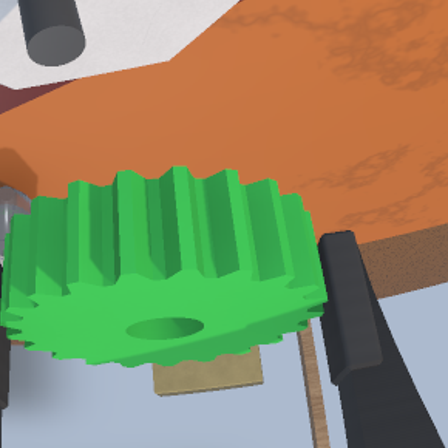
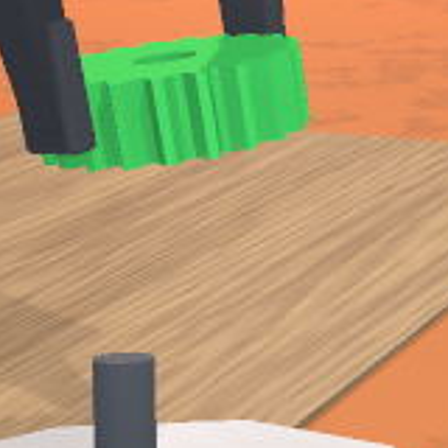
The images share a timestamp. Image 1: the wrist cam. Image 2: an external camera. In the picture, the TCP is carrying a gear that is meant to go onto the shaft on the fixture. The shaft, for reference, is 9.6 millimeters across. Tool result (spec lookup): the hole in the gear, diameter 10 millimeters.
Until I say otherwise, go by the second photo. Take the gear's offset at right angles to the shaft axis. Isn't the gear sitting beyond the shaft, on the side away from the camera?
Yes
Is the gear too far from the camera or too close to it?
Too far from the camera, by 1.4 mm.
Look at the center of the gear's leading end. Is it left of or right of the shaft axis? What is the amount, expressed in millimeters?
8.9 mm right
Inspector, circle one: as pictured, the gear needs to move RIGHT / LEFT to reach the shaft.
Left
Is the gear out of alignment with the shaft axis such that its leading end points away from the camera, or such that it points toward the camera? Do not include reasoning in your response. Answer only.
away
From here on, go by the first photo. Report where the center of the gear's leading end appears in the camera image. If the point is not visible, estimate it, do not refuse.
(159, 243)
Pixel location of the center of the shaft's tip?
(56, 46)
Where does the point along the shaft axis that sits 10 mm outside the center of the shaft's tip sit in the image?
(68, 95)
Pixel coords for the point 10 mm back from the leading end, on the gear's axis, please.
(163, 310)
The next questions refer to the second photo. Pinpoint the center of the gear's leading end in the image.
(177, 137)
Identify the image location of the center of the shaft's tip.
(123, 357)
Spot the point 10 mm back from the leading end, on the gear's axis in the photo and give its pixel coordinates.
(167, 74)
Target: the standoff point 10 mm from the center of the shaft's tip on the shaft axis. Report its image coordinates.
(122, 294)
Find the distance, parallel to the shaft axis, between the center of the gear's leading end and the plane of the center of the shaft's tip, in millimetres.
34.6 mm
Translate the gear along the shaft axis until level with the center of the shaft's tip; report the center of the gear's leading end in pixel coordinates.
(181, 354)
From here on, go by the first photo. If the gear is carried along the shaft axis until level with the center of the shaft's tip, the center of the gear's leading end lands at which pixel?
(102, 59)
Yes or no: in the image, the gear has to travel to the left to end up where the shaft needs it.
Yes
